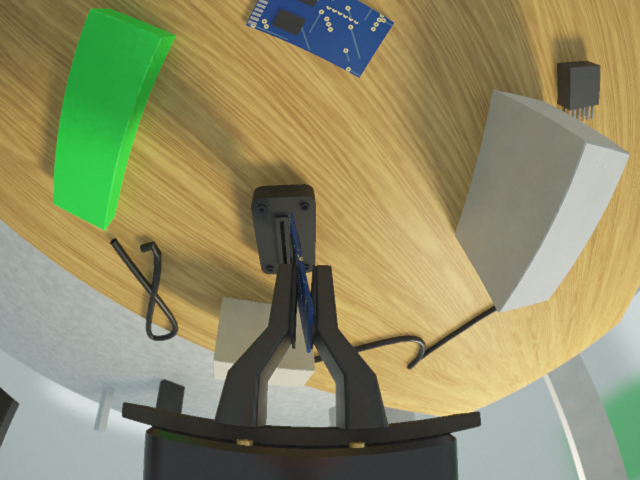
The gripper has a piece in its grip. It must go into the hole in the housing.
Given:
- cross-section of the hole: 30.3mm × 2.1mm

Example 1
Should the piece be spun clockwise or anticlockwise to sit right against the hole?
anticlockwise

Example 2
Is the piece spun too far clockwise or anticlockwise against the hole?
clockwise

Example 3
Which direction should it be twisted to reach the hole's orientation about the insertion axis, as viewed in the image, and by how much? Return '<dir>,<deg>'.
counterclockwise,2.5

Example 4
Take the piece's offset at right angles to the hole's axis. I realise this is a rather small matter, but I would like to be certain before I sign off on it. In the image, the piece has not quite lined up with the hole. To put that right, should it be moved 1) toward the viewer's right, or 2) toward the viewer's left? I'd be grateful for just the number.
2

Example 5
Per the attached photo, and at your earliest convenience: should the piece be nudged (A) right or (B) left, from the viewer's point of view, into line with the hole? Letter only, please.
B

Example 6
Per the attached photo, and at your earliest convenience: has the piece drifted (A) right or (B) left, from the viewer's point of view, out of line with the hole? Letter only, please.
A

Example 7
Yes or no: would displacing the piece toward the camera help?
No

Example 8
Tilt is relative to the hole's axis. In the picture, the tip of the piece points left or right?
left
